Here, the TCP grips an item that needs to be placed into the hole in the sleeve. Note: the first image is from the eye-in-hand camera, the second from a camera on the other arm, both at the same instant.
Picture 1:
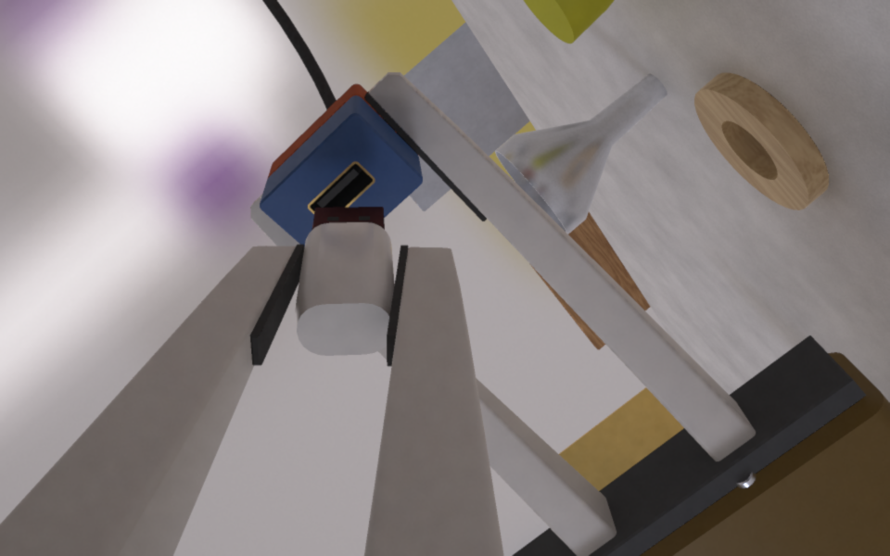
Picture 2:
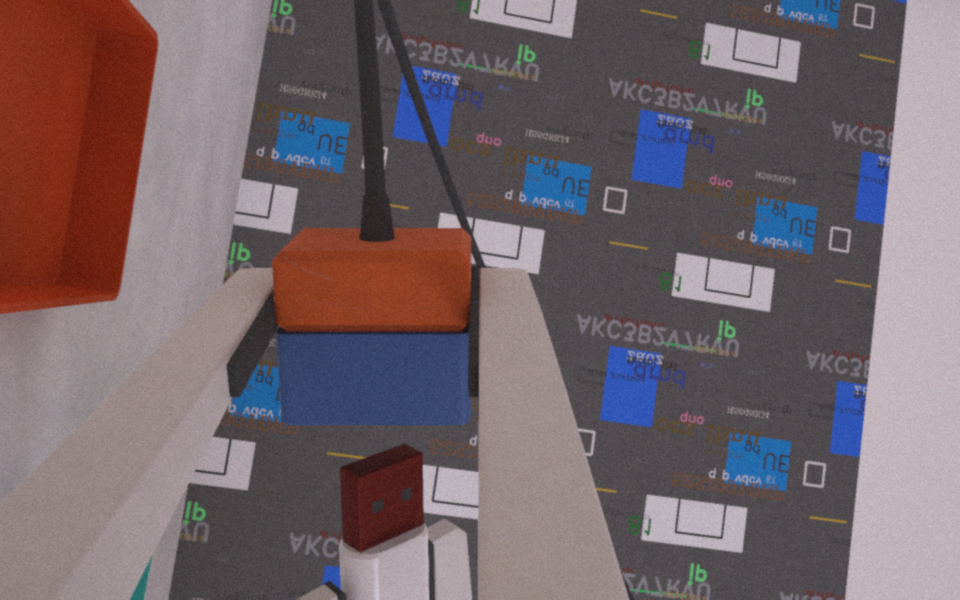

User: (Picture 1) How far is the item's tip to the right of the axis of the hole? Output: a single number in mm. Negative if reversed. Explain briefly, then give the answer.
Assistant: Tip at (349, 218), hole at (341, 193)
Gap along the axis ≈ 8.0 mm
Pushed straight in, it lands at (350, 202)
Its miss has a component of 9.8 px to the right
Scale that way ≈ 5.45 px/mm
Offset = 9.8 / 5.45 = 1.8 mm
Final answer: 1.8

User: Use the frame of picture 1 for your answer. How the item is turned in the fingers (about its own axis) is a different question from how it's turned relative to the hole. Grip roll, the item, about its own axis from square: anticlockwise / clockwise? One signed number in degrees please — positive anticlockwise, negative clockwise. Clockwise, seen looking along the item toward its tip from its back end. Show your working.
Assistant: Across its tip, its midline runs from (315, 219) to (383, 217)
Square in the fingers, that would run from (315, 219) to (383, 217)
So it's rolled about 0°
Final answer: 0

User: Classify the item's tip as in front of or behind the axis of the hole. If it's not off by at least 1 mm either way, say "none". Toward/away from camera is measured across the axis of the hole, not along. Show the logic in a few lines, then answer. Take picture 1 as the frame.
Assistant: Picture 1: tip at (349, 218), hole at (341, 193)
Picture 2: tip at (381, 458), hole at (382, 401)
Let g be the gap along the axis, d the offset away from picture 1's camera, and s the offset to the right in picture 1
s ≈ 1.8 mm
In picture 1 it looks 4.2 mm out along the axis: 0.35 g + 0.94 d - 0.02 s = 4.2
In picture 2 it looks 8.3 mm out along the axis: 0.93 g + 0.27 d + 0.24 s = 8.3
Solving: g = 8.0 mm, d = 1.5 mm
Final answer: Behind

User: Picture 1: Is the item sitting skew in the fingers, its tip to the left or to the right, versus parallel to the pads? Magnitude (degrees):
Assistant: Left, 5°

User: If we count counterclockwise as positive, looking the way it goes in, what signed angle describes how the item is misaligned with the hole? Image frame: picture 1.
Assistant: -43°

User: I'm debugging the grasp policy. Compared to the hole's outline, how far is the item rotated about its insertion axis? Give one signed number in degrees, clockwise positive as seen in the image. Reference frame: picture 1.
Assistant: 43°
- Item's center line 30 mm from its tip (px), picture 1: (346, 295)
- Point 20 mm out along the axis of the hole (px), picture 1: (338, 236)
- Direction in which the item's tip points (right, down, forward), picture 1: [-0.09, -0.43, 0.90]
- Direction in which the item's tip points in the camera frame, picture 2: [0.00, -0.97, -0.26]
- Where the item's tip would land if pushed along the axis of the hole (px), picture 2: (380, 407)

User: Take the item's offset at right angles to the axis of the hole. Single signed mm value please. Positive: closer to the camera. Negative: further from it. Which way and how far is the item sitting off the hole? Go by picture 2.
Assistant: 2.4
